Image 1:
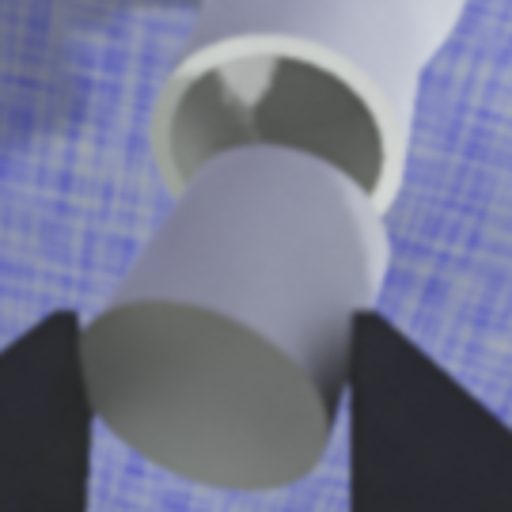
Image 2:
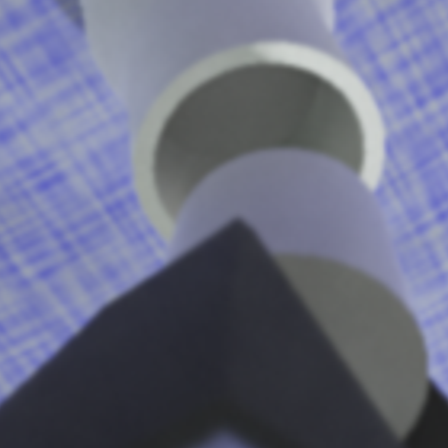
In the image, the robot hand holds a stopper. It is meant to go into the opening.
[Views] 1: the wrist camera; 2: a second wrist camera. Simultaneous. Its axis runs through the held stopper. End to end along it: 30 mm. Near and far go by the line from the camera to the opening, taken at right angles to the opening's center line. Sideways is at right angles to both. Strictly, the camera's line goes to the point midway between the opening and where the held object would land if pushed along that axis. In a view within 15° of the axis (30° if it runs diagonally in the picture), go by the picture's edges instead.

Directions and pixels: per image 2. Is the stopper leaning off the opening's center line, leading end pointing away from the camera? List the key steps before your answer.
If it were straight, the stopper would be seen about 33° from end-on
It's seen about 27° from end-on
Its rear end leans 33 - 27 = 6° toward the camera, so its leading end points away from the camera
=> yes
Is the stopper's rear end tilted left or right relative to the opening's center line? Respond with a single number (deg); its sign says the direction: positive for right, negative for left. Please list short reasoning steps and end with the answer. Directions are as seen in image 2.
Leading end at (280, 247)
10 mm back along its center line: (280, 286)
If it were straight, that would be at (294, 291)
The difference has a component of 11.9 px left
At about 8.74 px/mm, that's 11.9 / 8.74 = 1.4 mm
Its rear end leans asin(1.4 / 10) = 8° that way, so its leading end points right
=> -8
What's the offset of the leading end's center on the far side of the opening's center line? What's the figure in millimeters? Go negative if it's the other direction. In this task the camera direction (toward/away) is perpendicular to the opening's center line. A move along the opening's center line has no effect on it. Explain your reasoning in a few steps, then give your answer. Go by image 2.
Image 2: leading end at (280, 247), opening at (260, 162)
Image 1: leading end at (284, 232), opening at (275, 149)
Let g be the gap along the axis, d the offset away from image 2's camera, and s the offset to the right in image 2
s ≈ -0.9 mm
In image 2 it looks 11.0 mm out along the axis: 0.48 g + 0.88 d + 0.01 s = 11.0
In image 1 it looks 4.2 mm across the axis (right is positive): 0.99 d + 0.16 s = 4.2
Solving: g = 14.9 mm, d = 4.4 mm
=> 4.4
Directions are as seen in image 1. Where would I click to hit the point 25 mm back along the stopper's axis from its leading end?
(214, 371)
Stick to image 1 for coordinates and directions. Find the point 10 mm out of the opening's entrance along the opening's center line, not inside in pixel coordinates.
(262, 191)
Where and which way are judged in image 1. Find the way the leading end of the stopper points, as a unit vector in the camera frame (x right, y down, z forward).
[0.31, -0.72, 0.62]
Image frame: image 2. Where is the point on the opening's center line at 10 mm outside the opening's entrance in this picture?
(272, 197)
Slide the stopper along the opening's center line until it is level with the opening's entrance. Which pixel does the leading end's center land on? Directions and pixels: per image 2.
(262, 190)
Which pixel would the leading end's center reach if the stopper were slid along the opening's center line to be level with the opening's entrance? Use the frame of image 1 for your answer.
(302, 168)
